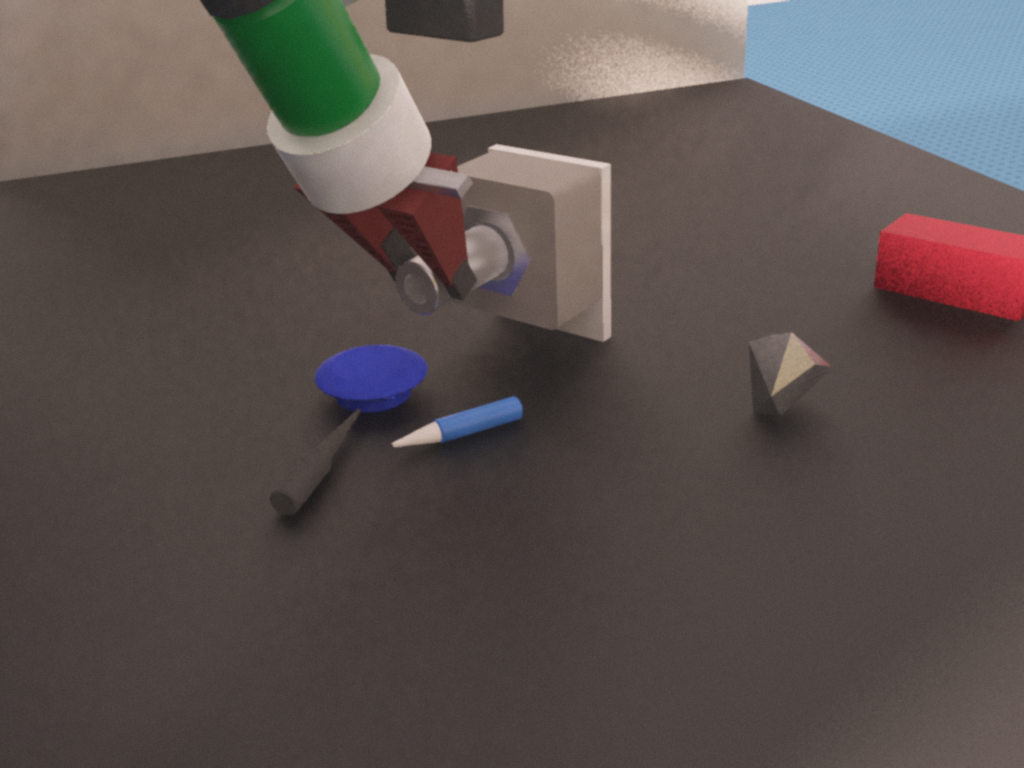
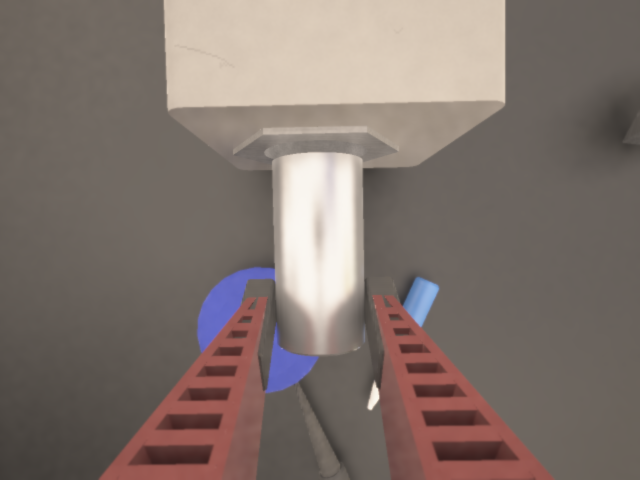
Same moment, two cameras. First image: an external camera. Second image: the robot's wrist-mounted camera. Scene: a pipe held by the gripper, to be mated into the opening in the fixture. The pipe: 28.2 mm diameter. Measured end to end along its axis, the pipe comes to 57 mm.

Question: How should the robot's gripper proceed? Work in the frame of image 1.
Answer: It's lined up and straight, so push it straight in.
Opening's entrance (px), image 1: (489,251)
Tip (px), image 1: (486,251)
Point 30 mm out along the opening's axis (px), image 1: (454,270)
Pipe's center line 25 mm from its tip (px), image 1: (456,267)
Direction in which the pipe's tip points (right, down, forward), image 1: [0.60, -0.41, 0.69]
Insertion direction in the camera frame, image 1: [0.60, -0.41, 0.69]
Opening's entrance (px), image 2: (315,153)
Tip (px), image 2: (317,162)
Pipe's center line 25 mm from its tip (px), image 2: (318,241)
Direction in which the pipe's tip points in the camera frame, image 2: [-0.02, -1.00, -0.04]
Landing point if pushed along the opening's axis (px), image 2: (316,152)
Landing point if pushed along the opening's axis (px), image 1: (490,249)
